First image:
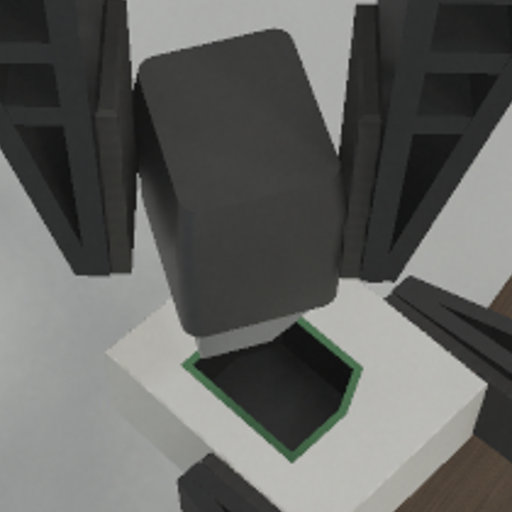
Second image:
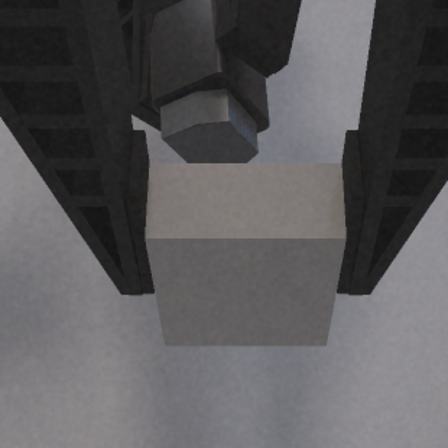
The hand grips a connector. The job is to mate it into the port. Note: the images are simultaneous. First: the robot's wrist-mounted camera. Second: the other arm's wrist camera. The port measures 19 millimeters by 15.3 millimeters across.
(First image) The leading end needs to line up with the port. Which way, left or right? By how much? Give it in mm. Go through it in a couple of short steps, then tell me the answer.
Leading end at (238, 280), port at (280, 373)
Gap along the axis ≈ 23.0 mm
Pushed straight in, it lands at (236, 374)
Its miss has a component of 44.4 px left
Scale that way ≈ 7.31 px/mm
Offset = 44.4 / 7.31 = 6.1 mm
So: right, 6.1 mm
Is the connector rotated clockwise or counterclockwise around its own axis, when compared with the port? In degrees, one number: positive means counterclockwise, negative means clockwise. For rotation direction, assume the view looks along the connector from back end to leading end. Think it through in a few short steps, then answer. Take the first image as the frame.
Across its leading end, its midline runs from (180, 295) to (295, 266)
Matched to the port, that would run from (195, 318) to (279, 244)
So it's rolled about 29° clockwise
So: -29
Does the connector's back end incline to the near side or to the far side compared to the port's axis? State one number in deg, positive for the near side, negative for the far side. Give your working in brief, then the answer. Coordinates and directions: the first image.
If it were straight, the connector would be seen about 34° from end-on
It's seen about 29° from end-on
Its back end leans 34 - 29 = 5° to the near side, so its leading end points to the far side
So: 5
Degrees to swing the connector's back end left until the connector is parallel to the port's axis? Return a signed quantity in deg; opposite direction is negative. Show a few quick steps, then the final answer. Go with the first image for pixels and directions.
Leading end at (238, 280)
30 mm back along its center line: (237, 140)
If it were straight, that would be at (242, 123)
The difference has a component of 3.7 px left
At about 9.48 px/mm, that's 3.7 / 9.48 = 0.4 mm
Its back end leans asin(0.4 / 30) = 1° that way, so its leading end points right
So: -1
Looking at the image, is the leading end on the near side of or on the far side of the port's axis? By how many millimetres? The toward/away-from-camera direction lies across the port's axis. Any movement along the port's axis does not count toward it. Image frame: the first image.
near side, 0.5 mm
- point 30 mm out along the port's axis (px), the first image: (290, 247)
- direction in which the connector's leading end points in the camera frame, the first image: [0.00, 0.44, 0.90]
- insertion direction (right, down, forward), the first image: [-0.02, 0.51, 0.86]
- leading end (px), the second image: (214, 150)
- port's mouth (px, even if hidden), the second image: (234, 229)
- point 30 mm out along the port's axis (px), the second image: (234, 111)
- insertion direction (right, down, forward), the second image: [0.00, 0.90, -0.44]
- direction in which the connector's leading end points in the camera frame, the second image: [0.06, 0.91, -0.41]
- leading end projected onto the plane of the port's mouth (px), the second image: (212, 241)
